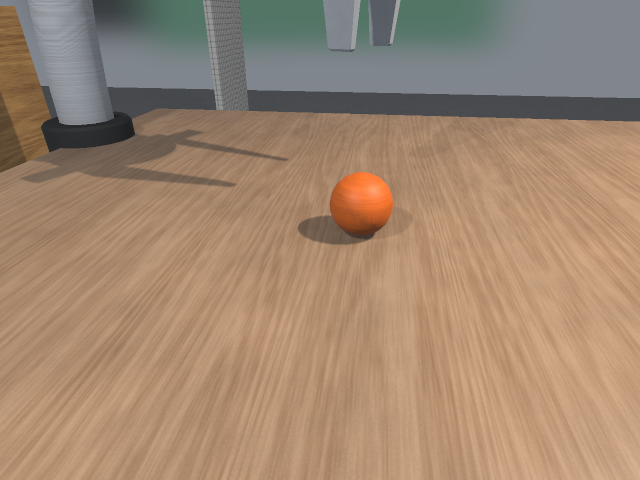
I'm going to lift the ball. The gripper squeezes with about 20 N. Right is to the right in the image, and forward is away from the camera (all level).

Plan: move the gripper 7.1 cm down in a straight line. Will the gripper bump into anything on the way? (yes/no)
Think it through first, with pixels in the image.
Path of the gripper's tip: (362, 48) to (358, 150)
Height above the table: 10.0 cm to 2.9 cm
Nothing is in the way.
Answer: no
